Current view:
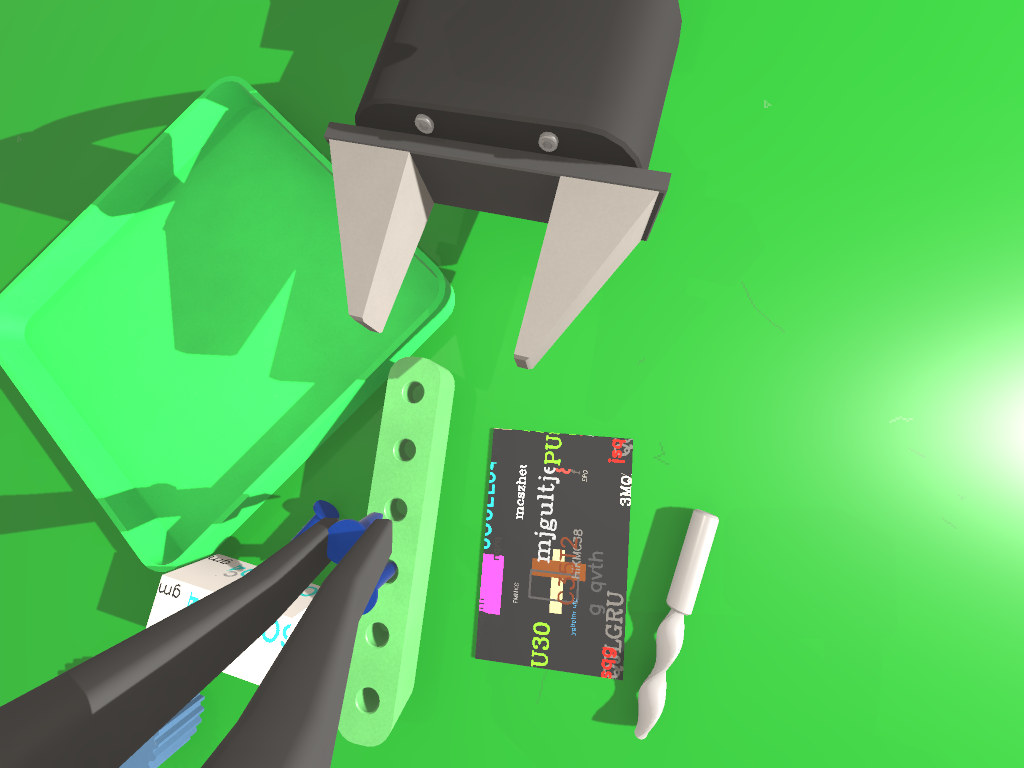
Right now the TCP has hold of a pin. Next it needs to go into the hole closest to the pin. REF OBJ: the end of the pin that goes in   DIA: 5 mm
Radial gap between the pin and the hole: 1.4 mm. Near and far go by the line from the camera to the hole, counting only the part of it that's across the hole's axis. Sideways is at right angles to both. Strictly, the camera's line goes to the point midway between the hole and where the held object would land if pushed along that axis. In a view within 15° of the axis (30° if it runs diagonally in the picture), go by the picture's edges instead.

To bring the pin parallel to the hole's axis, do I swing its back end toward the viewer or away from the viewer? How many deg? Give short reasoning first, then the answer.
If it were straight, the pin would be seen about 27° from end-on
It's seen about 21° from end-on
Its back end leans 27 - 21 = 6° toward the viewer, so its tip points away from the viewer
Answer: away, 6°
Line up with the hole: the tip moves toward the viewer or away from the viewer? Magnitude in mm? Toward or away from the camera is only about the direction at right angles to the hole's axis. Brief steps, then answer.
Tip at [381, 514], hole at [395, 509]
Gap along the axis ≈ 9.0 mm
Pushed straight in, it lands at [393, 508]
Its miss has a component of 2.0 px away from the viewer
Scale that way ≈ 2.82 px/mm
Offset = 2.0 / 2.82 = 0.7 mm
Answer: toward, 0.7 mm
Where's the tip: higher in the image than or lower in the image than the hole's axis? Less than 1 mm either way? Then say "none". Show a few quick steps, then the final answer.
Tip at [381, 514], hole at [395, 509]
Gap along the axis ≈ 9.0 mm
Pushed straight in, it lands at [393, 508]
Its miss has a component of 2.0 px toward the top of the picture
Scale that way ≈ 2.91 px/mm
Offset = 2.0 / 2.91 = 0.7 mm
Answer: none
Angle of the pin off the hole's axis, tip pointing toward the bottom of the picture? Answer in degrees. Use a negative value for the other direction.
-4
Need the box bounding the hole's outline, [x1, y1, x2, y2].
[385, 498, 406, 521]
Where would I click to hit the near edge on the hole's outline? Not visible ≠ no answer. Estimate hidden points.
[405, 504]
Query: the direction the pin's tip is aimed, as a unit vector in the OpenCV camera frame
[-0.02, 0.10, 1.00]
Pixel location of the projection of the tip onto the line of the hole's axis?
[384, 515]
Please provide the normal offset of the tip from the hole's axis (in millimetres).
1.0 mm
